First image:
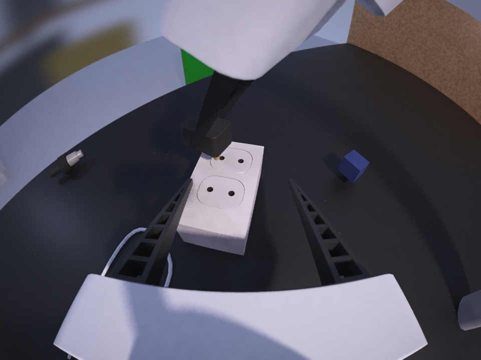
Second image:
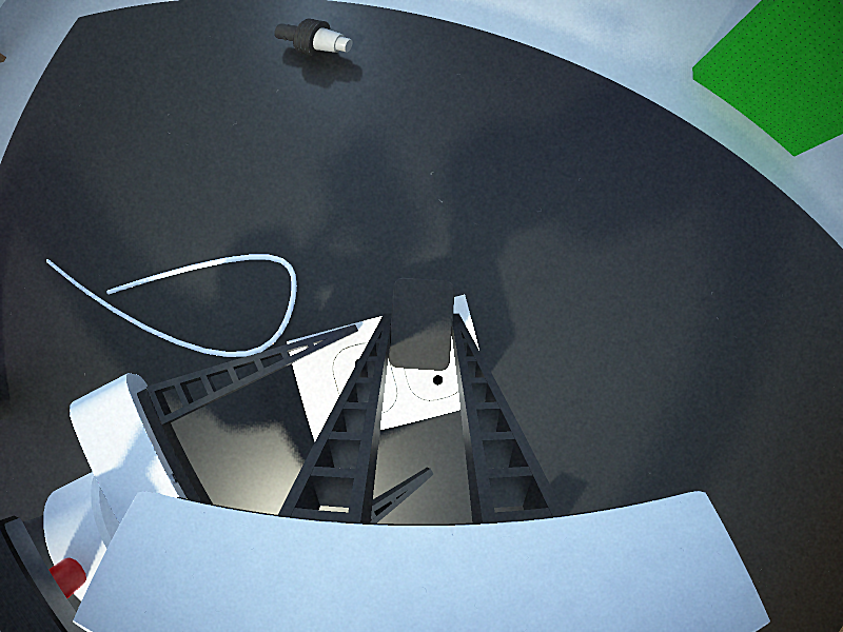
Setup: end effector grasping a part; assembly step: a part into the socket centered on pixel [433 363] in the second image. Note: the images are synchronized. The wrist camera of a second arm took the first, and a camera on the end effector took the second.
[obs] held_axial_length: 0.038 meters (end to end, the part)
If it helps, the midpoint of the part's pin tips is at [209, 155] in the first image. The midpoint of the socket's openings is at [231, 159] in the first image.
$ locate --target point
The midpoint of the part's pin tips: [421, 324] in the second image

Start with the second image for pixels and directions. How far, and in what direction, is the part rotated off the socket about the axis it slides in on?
19 degrees clockwise
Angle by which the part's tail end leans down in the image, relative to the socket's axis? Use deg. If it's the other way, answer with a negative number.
0
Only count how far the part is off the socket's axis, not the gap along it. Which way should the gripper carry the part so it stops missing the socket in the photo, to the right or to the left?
It should carry it to the right.
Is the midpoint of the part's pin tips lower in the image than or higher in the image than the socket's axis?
Higher
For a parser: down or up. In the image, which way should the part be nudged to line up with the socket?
down
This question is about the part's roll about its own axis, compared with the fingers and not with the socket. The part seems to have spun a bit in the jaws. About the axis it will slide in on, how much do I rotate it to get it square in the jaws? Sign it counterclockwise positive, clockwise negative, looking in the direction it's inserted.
4°
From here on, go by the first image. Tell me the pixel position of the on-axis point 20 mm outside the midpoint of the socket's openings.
[230, 144]
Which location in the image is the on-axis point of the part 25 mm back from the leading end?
[206, 135]
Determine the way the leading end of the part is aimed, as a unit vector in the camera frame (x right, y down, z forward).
[-0.01, 0.61, 0.79]
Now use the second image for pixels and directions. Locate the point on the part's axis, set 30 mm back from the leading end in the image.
[421, 324]
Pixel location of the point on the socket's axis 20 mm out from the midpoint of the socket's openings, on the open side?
[434, 367]
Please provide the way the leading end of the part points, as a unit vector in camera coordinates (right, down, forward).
[0.00, 0.03, 1.00]
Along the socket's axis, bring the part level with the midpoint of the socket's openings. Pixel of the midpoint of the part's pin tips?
[421, 324]
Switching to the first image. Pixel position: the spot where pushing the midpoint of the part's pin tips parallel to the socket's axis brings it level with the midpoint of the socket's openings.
[209, 156]
